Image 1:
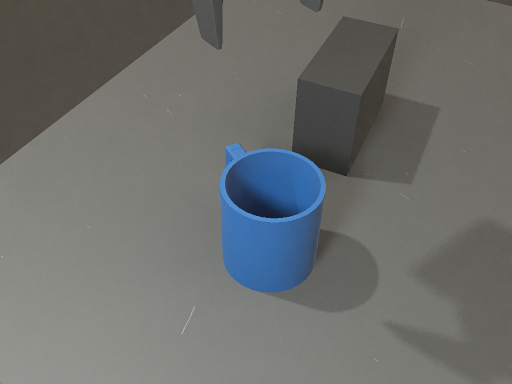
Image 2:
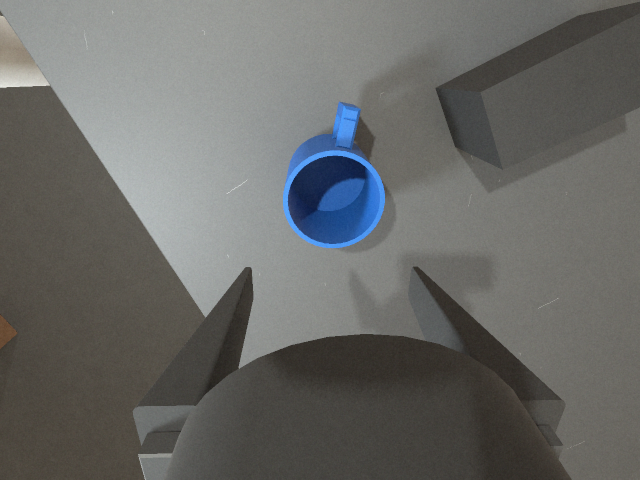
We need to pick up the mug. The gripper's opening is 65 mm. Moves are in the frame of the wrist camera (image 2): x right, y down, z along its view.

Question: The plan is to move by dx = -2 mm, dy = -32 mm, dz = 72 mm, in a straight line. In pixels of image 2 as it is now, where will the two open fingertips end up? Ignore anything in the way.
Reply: (270, 215) and (377, 216)

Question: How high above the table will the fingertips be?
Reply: 118 mm

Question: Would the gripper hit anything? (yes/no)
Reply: no

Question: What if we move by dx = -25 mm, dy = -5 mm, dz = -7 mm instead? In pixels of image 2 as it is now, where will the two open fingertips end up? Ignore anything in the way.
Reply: (185, 272) and (351, 271)

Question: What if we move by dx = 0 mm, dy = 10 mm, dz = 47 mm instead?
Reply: (268, 291) and (388, 290)

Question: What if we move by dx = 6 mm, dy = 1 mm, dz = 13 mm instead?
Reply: (270, 280) and (415, 279)

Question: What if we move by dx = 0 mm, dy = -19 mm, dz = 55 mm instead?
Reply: (270, 237) and (386, 237)
